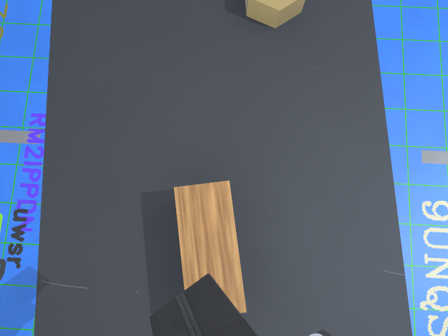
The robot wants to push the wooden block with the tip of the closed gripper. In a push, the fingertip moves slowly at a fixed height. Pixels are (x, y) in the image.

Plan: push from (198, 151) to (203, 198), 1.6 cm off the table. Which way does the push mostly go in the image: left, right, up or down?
down

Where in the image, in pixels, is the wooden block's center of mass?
(209, 248)

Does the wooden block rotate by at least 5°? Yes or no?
No
